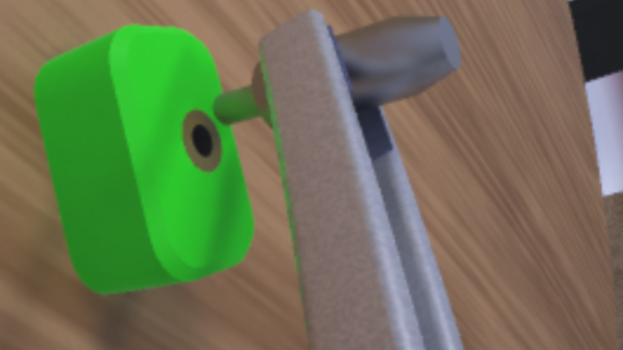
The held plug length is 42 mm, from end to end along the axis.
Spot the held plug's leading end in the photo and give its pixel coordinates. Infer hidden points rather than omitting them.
x=219, y=111
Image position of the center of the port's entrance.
x=202, y=140
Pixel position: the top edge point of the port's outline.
x=197, y=124
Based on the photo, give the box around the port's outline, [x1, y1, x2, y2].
[191, 124, 212, 157]
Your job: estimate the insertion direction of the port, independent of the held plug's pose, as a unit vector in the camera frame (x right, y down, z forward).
[-0.74, 0.29, 0.61]
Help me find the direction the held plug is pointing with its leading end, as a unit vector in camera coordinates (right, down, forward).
[-0.72, 0.26, 0.64]
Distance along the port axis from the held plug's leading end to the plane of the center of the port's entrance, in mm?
3 mm
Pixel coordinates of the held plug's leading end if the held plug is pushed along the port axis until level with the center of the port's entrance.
x=207, y=115
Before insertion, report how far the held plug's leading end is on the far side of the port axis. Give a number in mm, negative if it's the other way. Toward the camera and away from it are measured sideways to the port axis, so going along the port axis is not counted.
+4
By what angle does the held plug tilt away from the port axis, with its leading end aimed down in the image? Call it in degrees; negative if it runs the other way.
-2
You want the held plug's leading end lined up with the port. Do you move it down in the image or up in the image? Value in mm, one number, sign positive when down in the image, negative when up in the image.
+4
